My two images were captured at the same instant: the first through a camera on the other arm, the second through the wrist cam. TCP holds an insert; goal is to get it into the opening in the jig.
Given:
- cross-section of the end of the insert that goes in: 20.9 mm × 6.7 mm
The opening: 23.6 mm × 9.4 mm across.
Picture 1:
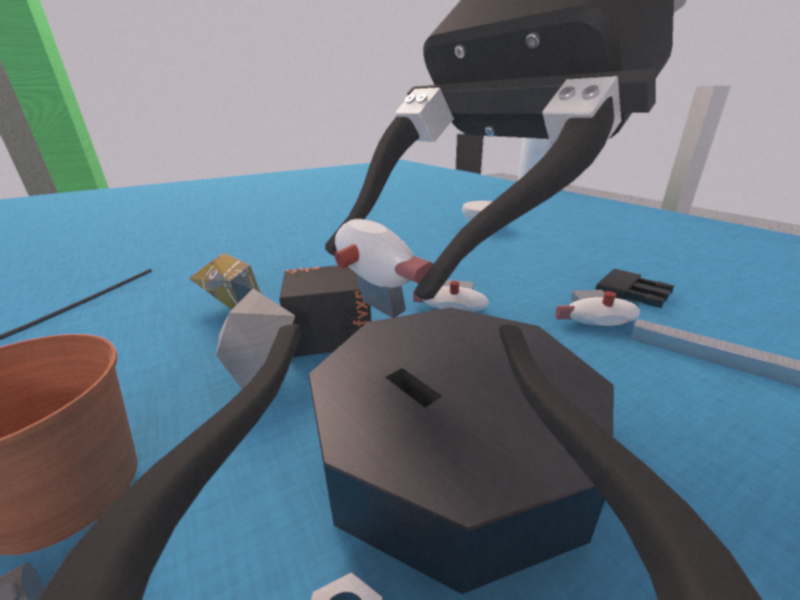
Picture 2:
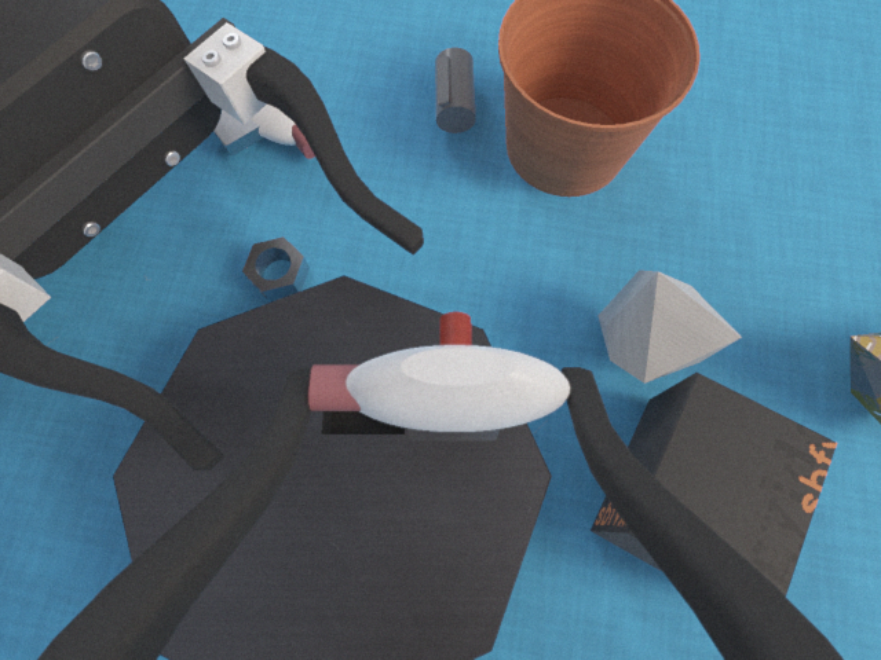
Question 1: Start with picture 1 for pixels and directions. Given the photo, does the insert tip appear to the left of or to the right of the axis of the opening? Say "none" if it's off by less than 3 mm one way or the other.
left
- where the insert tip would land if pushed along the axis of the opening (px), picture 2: (450, 440)
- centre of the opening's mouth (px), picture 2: (363, 417)
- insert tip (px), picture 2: (452, 427)
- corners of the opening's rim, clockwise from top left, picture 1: (384, 377), (402, 367), (442, 396), (424, 408)
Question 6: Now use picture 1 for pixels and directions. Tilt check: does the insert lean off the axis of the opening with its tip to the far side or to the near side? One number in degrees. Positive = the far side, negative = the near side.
6
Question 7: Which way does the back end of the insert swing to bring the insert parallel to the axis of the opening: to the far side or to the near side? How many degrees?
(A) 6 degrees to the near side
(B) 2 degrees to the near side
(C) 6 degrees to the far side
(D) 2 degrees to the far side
C
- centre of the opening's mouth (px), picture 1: (412, 386)
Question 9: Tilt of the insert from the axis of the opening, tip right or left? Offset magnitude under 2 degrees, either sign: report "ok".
right
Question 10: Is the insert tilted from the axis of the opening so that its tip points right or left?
right
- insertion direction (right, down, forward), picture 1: [0.02, 0.89, 0.46]
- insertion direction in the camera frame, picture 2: [0.00, 0.32, 0.95]
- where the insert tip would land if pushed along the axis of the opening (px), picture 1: (386, 352)
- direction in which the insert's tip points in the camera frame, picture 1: [0.15, 0.83, 0.54]
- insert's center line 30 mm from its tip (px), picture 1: (370, 241)
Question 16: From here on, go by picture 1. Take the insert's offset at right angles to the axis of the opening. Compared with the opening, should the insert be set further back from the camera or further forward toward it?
Further forward
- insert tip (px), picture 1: (384, 306)
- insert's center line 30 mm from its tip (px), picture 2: (456, 379)
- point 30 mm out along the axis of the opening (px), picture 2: (347, 395)
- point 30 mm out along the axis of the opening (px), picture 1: (412, 320)
